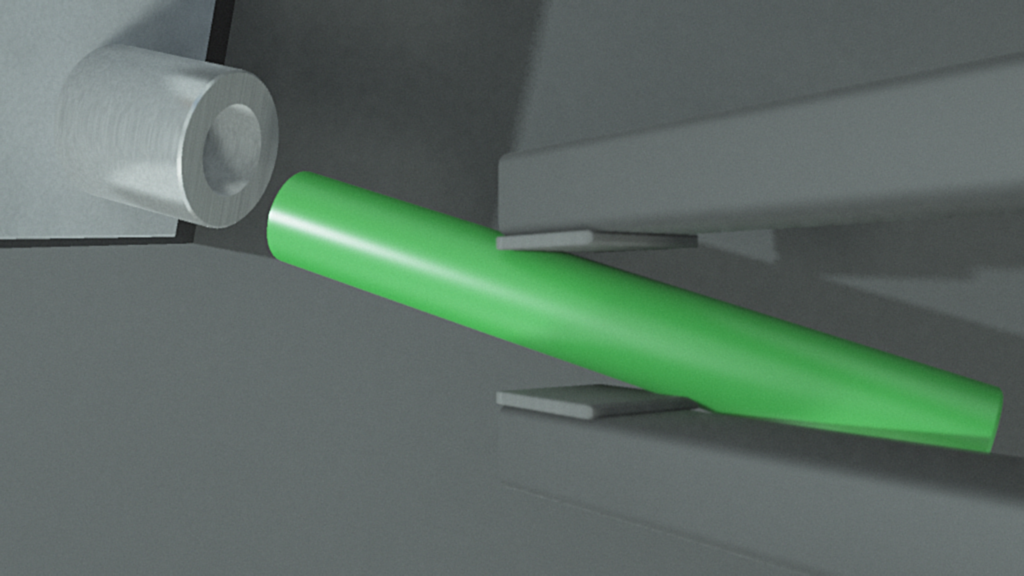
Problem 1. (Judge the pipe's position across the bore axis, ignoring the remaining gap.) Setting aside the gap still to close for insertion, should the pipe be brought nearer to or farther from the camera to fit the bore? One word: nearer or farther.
farther

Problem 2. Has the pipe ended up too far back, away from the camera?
No

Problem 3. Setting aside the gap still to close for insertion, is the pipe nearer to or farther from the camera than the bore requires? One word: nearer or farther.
nearer

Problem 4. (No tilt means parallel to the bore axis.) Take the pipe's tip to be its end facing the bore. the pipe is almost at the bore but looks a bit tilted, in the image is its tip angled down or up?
its tip is angled up.

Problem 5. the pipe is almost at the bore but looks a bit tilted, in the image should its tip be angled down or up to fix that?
its tip should be angled down.

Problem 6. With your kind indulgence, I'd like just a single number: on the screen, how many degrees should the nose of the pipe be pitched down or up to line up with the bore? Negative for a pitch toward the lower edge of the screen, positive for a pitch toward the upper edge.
-3.1°

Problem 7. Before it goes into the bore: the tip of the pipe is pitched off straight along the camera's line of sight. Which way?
Away from the lens

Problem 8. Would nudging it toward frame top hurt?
No

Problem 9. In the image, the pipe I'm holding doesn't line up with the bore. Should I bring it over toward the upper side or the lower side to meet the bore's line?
upper

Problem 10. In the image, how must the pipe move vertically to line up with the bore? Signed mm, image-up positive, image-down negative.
+8 mm
